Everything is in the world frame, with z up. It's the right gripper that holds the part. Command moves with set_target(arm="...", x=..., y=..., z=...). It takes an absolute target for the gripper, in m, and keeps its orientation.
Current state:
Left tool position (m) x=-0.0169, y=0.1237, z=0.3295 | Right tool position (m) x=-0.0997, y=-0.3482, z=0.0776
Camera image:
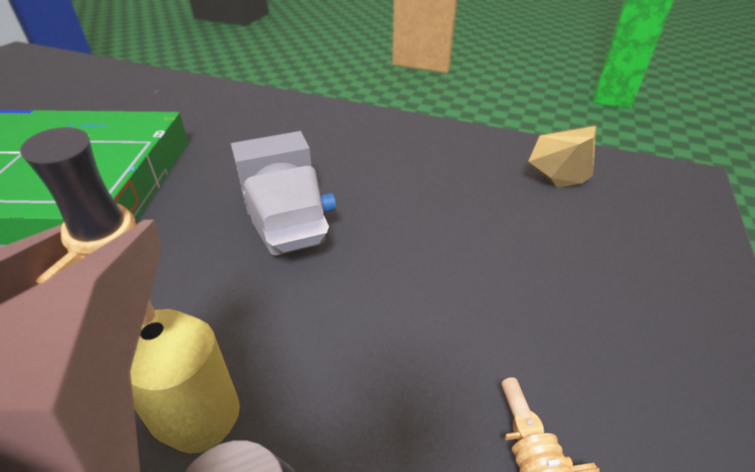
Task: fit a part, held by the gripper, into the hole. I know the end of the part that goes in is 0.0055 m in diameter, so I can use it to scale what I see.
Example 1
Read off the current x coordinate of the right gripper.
-0.0997 m

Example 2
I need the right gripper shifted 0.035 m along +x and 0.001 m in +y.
set_target(arm="right", x=-0.0647, y=-0.3472, z=0.0776)

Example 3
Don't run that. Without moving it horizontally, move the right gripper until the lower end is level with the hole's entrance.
set_target(arm="right", x=-0.0997, y=-0.3482, z=0.0659)
